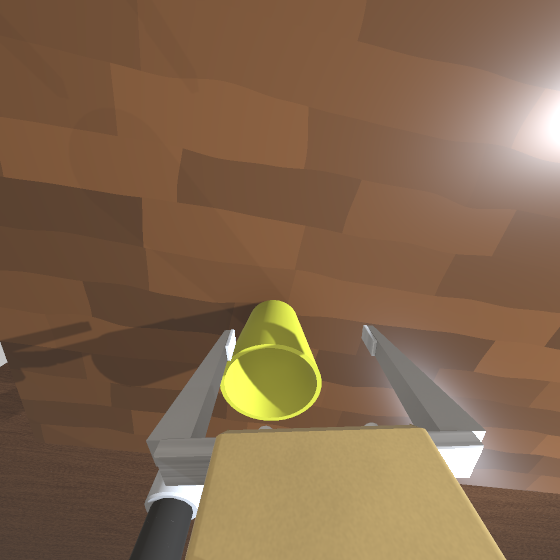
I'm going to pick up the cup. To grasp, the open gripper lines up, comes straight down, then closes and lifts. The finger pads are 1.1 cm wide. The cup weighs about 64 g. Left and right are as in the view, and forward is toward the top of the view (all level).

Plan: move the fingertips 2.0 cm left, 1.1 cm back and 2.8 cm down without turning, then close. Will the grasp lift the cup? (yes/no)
no

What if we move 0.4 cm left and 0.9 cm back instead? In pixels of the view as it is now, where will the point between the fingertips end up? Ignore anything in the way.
(291, 344)

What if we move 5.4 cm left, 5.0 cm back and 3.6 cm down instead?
(234, 355)

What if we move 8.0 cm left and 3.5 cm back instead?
(188, 374)

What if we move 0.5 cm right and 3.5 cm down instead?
(301, 308)
